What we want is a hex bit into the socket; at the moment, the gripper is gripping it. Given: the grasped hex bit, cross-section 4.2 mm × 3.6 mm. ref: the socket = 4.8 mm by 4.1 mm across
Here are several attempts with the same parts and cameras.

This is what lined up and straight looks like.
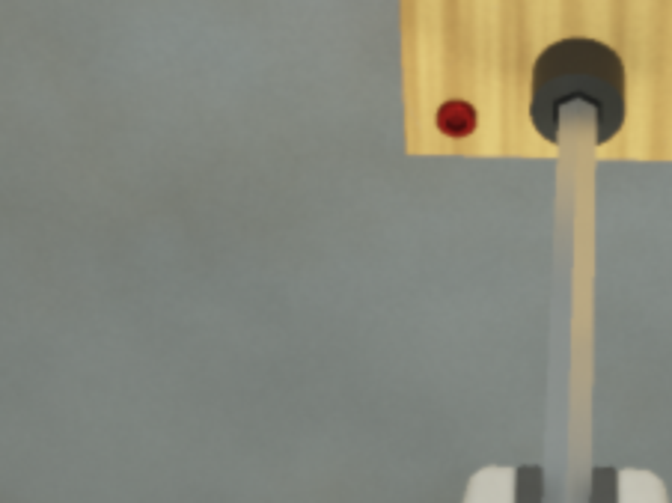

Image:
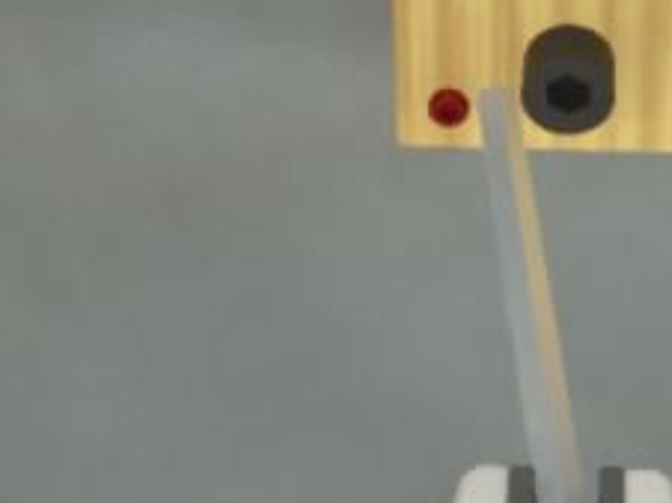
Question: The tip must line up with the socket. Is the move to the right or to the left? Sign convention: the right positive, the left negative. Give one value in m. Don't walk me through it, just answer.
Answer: 0.0070

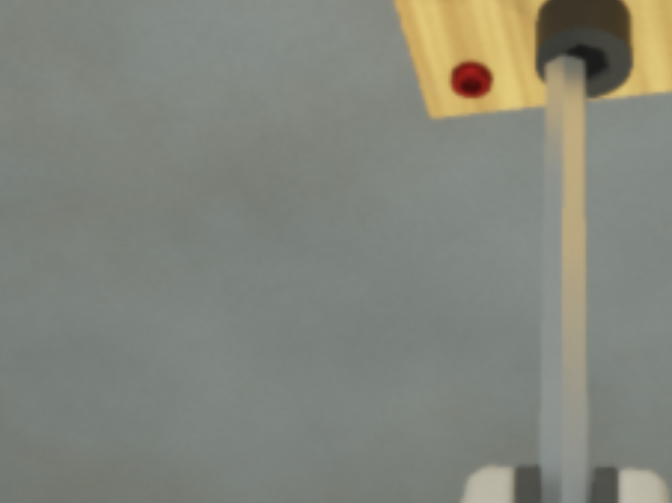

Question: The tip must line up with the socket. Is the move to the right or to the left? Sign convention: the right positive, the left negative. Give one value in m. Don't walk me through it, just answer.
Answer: 0.0017

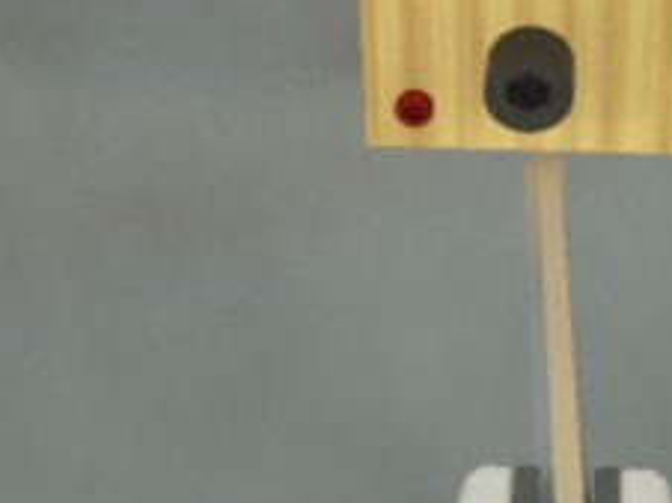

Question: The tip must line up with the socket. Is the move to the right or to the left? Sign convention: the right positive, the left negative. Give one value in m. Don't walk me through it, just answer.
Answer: -0.0021

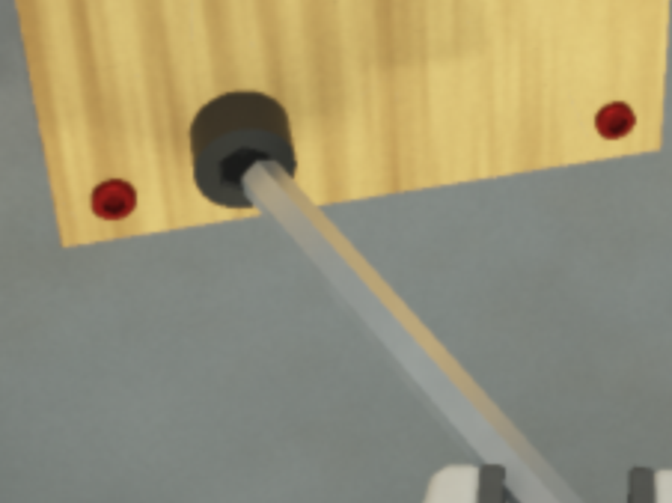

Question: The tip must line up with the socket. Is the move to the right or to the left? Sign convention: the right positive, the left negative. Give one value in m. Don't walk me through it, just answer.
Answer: -0.0012

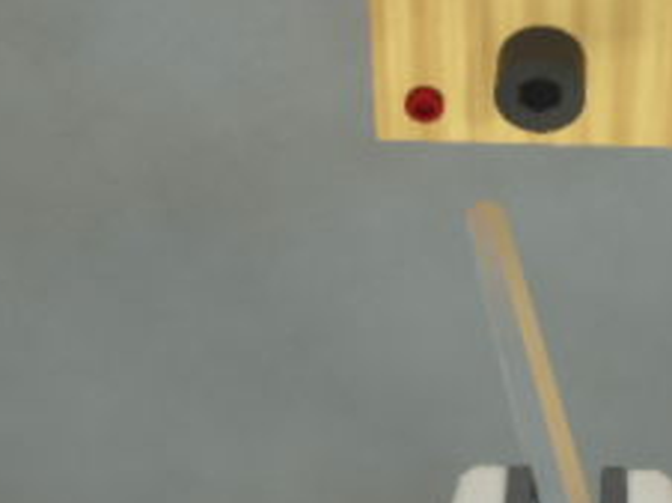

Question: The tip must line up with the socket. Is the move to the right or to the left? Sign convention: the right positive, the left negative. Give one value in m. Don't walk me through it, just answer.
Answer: 0.0046

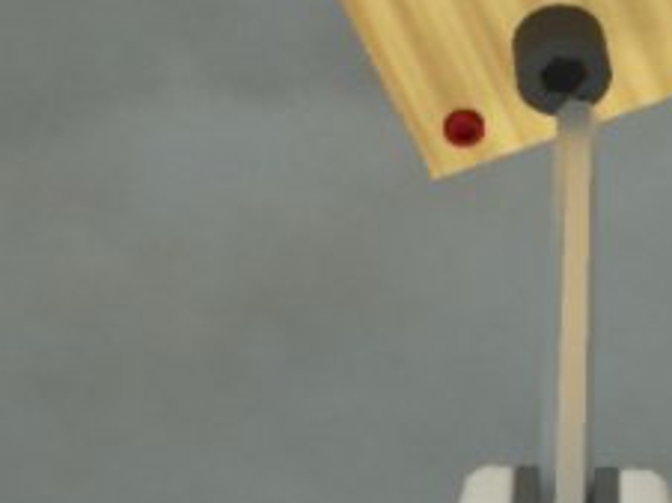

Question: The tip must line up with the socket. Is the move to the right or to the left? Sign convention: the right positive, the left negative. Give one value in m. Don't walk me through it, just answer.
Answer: -0.0007
